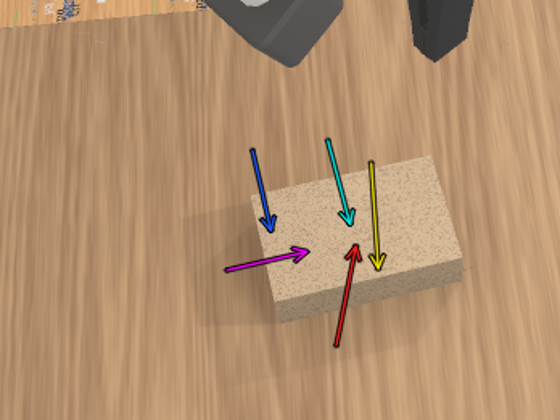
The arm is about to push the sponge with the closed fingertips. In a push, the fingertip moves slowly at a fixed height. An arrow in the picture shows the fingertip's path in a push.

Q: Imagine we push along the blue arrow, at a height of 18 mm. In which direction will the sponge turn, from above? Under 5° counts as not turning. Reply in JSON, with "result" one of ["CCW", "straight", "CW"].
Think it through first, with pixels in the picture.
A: The push goes from (252, 150) to (270, 230).
In the picture, it goes mostly down.
The center of mass is at (356, 238).
The push's line passes left of the center of mass.
Pushing down, left of the center of mass, turns it counterclockwise.
Answer: {"result": "CCW"}
